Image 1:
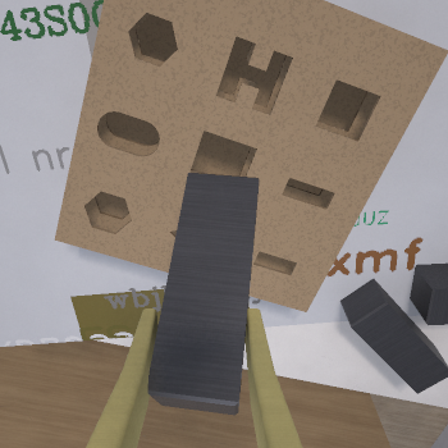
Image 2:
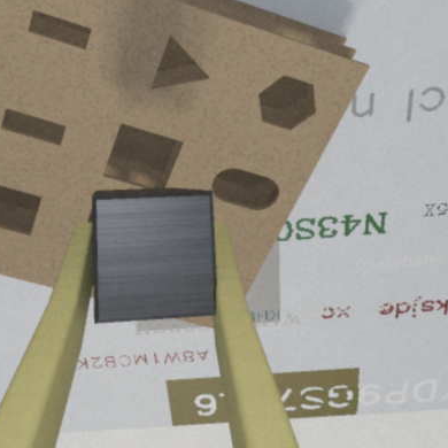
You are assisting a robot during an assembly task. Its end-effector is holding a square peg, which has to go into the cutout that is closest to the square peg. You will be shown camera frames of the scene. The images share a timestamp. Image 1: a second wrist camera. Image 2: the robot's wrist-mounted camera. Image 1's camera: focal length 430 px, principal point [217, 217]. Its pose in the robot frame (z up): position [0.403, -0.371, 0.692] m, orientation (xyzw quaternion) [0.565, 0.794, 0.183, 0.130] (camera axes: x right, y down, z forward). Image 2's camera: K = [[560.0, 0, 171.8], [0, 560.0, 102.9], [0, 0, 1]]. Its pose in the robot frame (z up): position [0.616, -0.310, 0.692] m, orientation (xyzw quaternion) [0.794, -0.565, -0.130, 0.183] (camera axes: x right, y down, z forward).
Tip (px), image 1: [224, 193]
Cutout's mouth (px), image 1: [221, 165]
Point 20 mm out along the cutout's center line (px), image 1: [221, 177]
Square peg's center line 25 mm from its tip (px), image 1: [217, 241]
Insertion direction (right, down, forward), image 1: [0.00, -0.44, 0.90]
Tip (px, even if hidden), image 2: [134, 227]
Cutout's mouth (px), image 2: [142, 159]
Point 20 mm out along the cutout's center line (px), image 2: [140, 182]
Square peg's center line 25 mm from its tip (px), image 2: [138, 232]
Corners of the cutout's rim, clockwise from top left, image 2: [121, 123], [183, 142], [162, 193], [102, 176]
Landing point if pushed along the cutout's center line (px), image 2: [140, 164]
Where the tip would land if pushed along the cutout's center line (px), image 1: [223, 160]
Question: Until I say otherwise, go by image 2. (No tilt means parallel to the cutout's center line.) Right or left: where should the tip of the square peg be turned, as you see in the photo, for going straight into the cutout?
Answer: right
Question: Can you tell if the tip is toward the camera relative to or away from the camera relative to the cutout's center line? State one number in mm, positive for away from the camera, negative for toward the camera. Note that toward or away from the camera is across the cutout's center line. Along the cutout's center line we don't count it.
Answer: +3
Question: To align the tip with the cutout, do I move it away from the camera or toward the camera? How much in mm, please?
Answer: 3 mm toward
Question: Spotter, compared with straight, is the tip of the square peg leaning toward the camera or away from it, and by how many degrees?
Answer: Away from the camera, 35°
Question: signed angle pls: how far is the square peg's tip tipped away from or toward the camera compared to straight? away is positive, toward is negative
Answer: +35°
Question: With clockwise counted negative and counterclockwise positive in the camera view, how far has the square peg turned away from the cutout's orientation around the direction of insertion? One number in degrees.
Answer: +19°
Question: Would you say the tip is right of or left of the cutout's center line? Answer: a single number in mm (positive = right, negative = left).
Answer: -1
